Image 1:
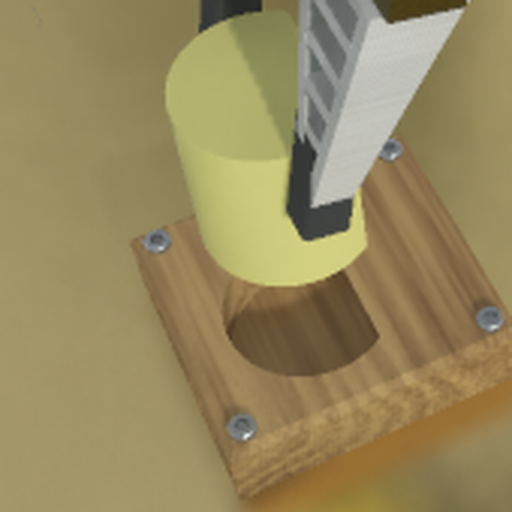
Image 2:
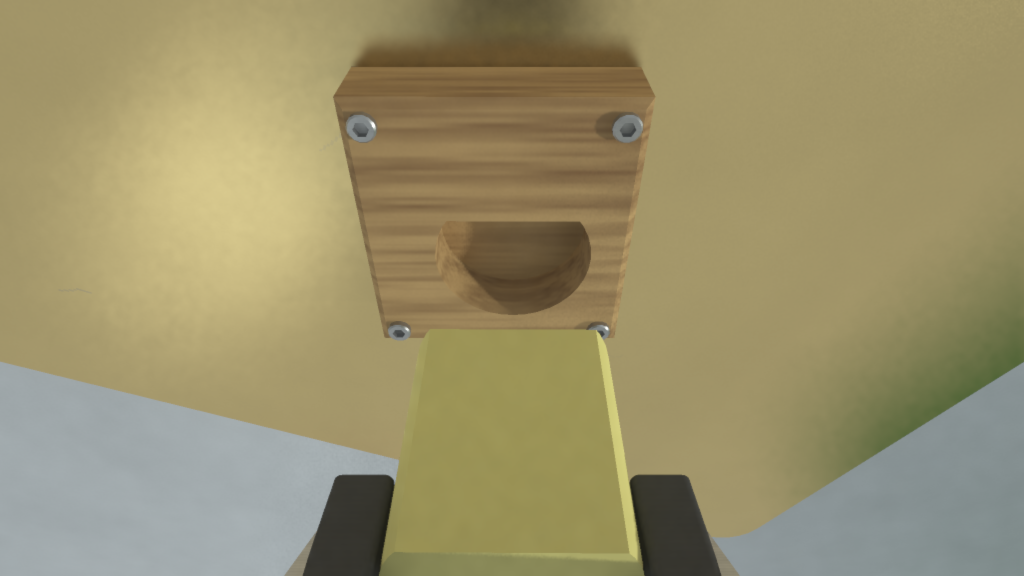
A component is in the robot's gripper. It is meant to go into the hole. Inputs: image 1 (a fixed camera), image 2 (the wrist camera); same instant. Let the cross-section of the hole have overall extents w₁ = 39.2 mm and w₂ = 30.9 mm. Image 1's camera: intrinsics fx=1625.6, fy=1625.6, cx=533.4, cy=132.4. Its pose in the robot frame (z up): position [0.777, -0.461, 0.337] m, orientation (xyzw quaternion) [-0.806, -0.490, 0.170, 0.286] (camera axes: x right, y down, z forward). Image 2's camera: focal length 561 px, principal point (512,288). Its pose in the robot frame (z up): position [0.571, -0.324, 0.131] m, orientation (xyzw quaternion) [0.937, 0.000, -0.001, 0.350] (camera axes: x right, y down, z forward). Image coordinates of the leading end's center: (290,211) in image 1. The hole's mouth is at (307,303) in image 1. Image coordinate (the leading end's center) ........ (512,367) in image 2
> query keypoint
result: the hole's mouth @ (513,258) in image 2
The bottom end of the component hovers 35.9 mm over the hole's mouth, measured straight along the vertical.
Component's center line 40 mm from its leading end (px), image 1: (266,89)
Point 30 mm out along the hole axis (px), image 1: (293,227)
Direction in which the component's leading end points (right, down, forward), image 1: [0.00, 0.63, 0.78]
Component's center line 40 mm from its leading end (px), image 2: (511,572)
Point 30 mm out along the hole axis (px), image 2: (512,346)
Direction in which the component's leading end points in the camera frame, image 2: [0.01, -0.66, 0.75]
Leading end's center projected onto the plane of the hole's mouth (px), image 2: (513,258)
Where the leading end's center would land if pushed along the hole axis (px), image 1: (307,303)
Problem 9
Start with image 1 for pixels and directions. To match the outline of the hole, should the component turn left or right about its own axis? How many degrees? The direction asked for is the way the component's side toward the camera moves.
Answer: 0°
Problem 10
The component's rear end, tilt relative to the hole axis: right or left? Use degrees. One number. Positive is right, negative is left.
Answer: 0
